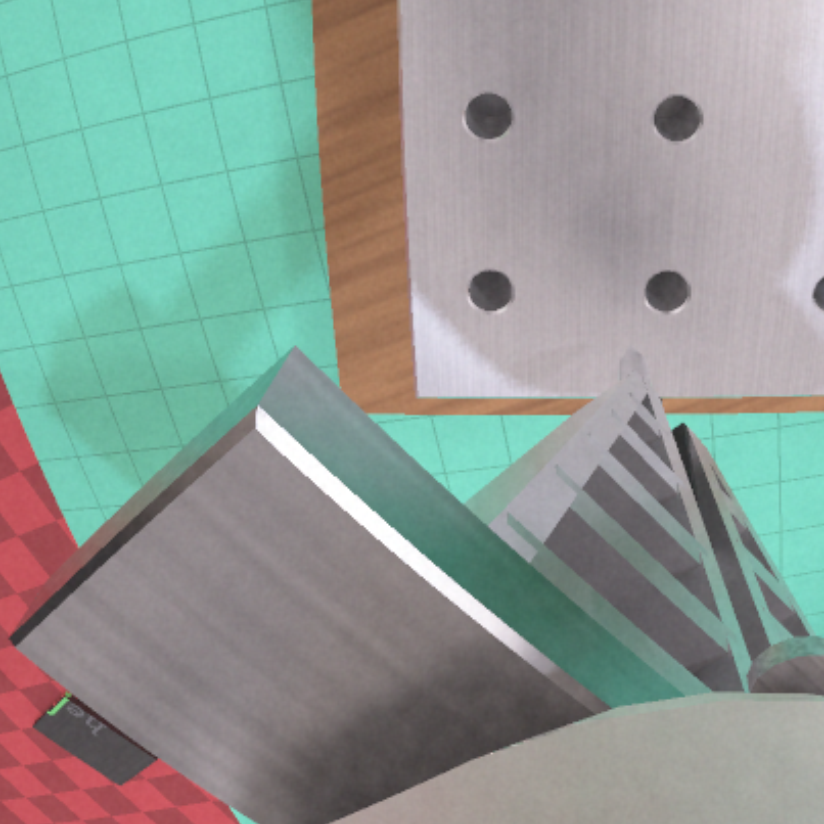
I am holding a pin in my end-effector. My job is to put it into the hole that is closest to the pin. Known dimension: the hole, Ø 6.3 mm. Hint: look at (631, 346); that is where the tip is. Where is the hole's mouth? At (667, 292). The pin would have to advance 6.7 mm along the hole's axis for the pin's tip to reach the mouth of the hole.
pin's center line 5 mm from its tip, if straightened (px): (634, 363)
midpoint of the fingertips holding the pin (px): (641, 431)
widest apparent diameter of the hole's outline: 44 px
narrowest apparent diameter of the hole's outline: 40 px
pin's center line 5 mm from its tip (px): (632, 363)

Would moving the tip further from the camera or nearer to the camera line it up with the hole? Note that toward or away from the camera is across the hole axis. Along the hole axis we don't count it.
nearer

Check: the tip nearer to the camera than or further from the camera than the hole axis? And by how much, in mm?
3.6 mm further
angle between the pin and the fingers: 1°
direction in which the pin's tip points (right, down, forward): [-0.01, -0.43, 0.90]

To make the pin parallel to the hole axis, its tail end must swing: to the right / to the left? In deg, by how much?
3° right

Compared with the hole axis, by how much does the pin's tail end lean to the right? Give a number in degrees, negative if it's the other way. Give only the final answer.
-3

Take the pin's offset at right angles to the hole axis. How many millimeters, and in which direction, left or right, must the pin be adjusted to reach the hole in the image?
6.9 mm, right

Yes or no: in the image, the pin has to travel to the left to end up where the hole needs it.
No
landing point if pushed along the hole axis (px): (627, 326)
